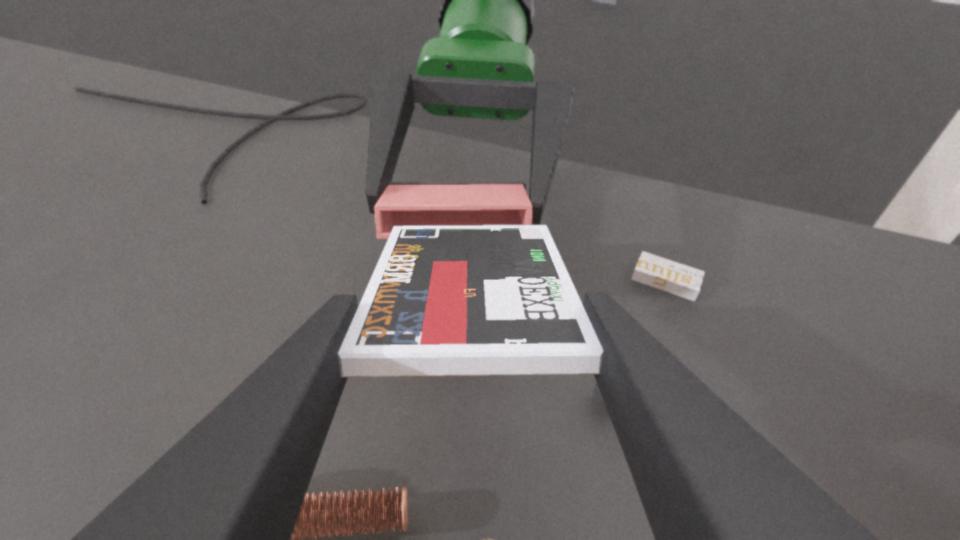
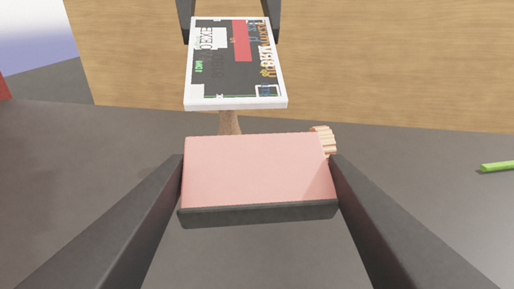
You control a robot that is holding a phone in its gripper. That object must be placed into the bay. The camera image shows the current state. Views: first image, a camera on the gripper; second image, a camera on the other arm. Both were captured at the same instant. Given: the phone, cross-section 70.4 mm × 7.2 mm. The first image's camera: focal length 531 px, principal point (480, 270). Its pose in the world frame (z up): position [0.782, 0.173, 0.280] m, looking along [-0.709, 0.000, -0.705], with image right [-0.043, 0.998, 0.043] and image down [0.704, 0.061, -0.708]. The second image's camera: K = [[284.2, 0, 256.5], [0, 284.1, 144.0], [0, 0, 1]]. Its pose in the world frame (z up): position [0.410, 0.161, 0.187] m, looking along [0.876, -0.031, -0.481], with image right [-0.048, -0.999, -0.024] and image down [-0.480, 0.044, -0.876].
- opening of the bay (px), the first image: (453, 222)
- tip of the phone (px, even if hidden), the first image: (470, 232)
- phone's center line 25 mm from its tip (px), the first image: (470, 250)
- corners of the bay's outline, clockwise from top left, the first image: (380, 211), (526, 210), (525, 232), (382, 233)
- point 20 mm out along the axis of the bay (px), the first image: (452, 234)
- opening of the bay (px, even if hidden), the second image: (252, 143)
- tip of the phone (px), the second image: (236, 106)
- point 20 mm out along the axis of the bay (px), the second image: (250, 120)
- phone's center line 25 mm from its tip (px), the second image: (235, 83)
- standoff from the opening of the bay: 29.7 mm
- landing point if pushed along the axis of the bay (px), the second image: (239, 140)
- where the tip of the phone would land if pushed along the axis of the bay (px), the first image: (470, 215)
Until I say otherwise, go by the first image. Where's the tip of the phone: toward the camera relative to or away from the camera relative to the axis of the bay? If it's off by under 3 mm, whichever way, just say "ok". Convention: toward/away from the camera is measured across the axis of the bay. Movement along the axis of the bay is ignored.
toward
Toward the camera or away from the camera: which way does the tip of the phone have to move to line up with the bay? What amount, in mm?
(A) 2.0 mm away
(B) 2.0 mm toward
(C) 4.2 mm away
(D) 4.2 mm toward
C
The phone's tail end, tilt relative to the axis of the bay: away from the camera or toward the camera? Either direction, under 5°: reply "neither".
neither
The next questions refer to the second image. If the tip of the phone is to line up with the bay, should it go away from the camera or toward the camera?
away
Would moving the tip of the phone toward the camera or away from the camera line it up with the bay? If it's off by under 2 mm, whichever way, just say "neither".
away
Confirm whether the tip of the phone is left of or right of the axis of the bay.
left
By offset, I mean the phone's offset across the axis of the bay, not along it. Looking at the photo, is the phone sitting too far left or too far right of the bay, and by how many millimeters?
Too far left, 8.2 mm
